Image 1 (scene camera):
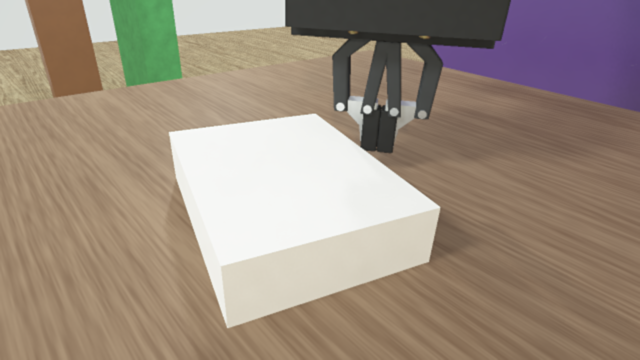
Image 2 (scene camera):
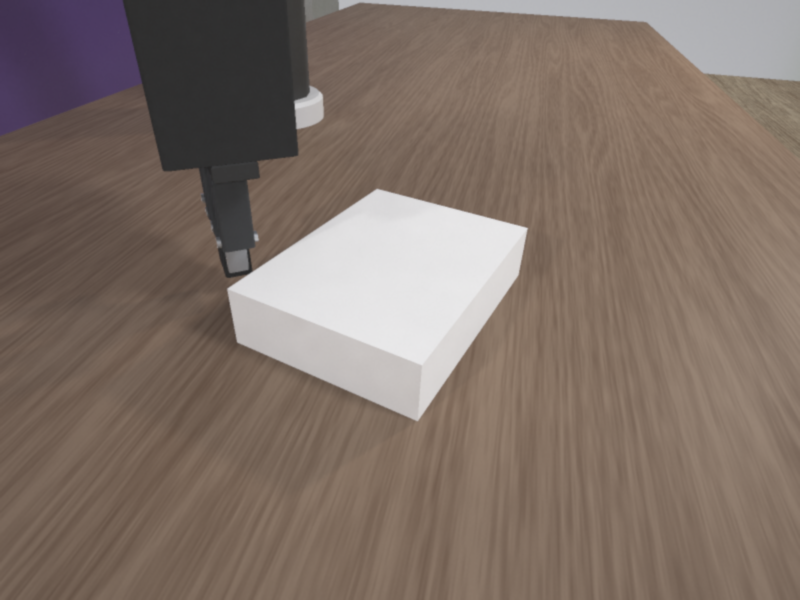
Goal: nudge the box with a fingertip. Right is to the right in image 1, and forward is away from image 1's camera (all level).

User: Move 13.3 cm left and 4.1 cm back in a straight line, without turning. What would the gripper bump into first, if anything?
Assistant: The box
